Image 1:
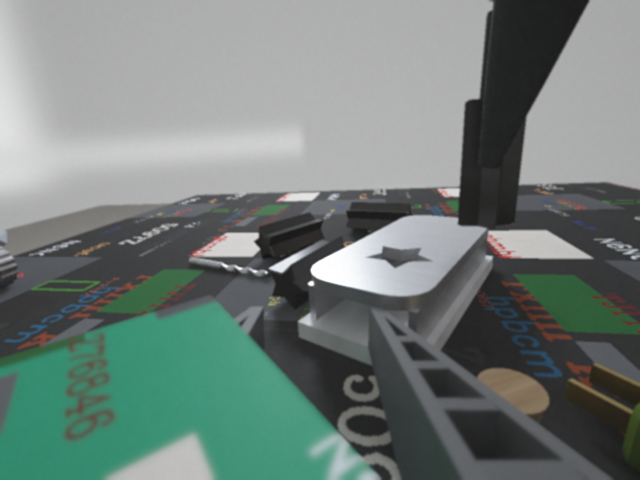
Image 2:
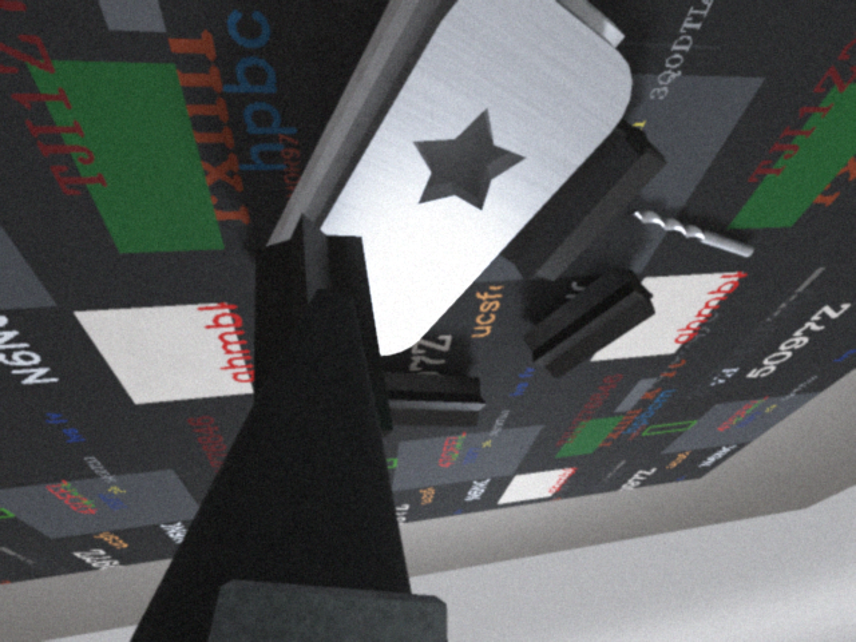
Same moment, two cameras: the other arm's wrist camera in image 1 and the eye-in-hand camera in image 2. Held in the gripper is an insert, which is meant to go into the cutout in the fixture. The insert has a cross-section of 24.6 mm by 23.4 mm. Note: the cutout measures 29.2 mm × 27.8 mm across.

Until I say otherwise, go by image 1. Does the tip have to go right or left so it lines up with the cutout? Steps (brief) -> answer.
Tip at (482, 223), cutout at (399, 255)
Gap along the axis ≈ 9.9 mm
Pushed straight in, it lands at (480, 244)
Its miss has a component of 80.7 px right
Scale that way ≈ 2.35 px/mm
Offset = 80.7 / 2.35 = 34.3 mm
Answer: Left
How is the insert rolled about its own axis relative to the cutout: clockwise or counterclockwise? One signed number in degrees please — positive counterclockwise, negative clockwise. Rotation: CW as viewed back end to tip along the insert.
+15
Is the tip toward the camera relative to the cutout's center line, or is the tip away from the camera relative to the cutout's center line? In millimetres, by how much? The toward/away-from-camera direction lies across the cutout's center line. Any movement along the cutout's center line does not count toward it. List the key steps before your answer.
Image 1: tip at (482, 223), cutout at (399, 255)
Image 2: tip at (312, 252), cutout at (465, 167)
Let g be the gap along the axis, d the offset away from image 1's camera, and s the offset to the right in image 1
s ≈ 34.4 mm
In image 1 it looks 15.5 mm out along the axis: 0.94 g + 0.34 d - 0.04 s = 15.5
In image 2 it looks -40.9 mm across the axis (right is positive): -0.6 d - 0.8 s = -40.9
Solving: g = 9.9 mm, d = 22.3 mm
Answer: Away, 22.3 mm
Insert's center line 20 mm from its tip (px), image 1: (485, 179)
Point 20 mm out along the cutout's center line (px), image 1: (399, 211)
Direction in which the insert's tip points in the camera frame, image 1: [0.06, 0.95, 0.30]
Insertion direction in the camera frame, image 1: [0.06, 0.95, 0.29]
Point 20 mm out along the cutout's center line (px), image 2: (485, 222)
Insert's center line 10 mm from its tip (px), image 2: (314, 282)
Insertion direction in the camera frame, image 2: [-0.18, -0.80, 0.58]
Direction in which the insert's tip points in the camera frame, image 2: [-0.18, -0.79, 0.58]
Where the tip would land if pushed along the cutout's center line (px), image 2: (310, 224)
